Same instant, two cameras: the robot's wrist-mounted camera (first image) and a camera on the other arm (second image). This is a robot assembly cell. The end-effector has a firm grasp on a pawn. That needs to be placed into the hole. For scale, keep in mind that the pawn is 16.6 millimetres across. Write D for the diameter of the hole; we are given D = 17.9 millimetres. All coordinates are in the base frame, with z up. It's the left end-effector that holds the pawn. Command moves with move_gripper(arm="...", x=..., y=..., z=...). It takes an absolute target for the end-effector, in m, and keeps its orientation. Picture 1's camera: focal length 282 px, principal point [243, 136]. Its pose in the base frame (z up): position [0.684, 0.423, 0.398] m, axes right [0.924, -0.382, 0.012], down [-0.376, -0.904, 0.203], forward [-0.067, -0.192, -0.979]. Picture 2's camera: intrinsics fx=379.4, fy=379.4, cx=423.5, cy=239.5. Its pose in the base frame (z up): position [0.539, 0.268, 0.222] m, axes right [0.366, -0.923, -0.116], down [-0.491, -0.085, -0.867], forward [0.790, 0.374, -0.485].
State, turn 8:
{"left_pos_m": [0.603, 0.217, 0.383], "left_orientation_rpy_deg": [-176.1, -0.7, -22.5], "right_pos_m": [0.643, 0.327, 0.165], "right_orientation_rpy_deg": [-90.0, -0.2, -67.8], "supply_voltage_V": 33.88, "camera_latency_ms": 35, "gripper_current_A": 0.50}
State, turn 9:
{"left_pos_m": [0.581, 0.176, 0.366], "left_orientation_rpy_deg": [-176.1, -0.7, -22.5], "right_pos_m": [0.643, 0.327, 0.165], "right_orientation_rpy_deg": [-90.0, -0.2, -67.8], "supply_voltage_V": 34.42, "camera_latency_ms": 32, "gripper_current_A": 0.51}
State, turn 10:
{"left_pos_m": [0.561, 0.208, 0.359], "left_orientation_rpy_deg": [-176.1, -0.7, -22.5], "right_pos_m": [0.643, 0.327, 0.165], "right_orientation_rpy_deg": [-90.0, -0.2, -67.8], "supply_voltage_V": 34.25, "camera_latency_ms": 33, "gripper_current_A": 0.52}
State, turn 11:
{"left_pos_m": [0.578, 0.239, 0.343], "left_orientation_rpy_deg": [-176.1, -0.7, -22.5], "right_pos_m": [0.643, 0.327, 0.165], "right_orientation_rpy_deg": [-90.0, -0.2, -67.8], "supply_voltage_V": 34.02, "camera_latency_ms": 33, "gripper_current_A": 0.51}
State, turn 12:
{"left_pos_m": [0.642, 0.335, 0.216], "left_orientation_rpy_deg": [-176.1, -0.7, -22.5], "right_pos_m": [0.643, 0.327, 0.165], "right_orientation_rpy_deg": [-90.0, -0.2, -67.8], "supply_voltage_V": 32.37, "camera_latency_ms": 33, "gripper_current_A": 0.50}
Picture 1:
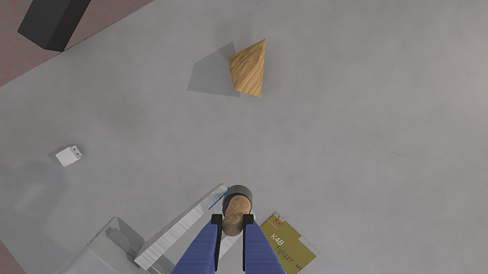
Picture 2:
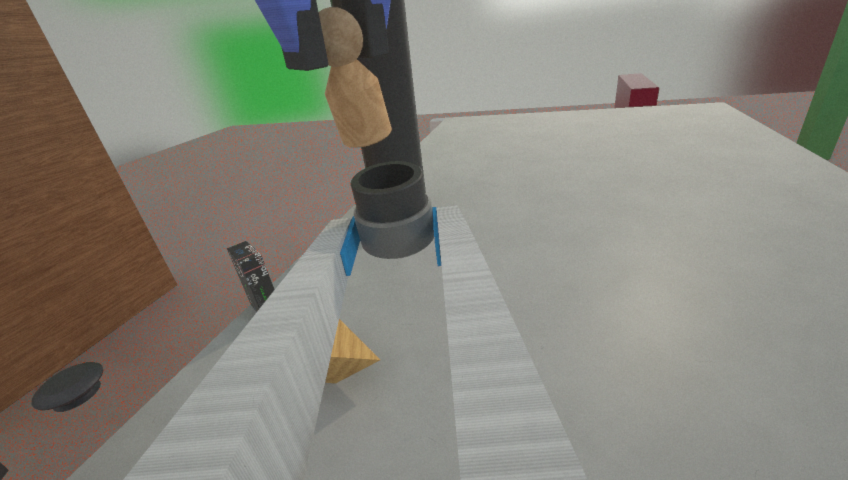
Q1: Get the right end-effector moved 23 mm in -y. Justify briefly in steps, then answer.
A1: Now at [0.643, 0.327, 0.165]
Move by [0.000, -0.023, 0.000]
x: 0.643 + 0.000 = 0.643
y: 0.327 - 0.023 = 0.304
z: 0.165 + 0.000 = 0.165
Answer: move_gripper(arm="right", x=0.643, y=0.304, z=0.165)
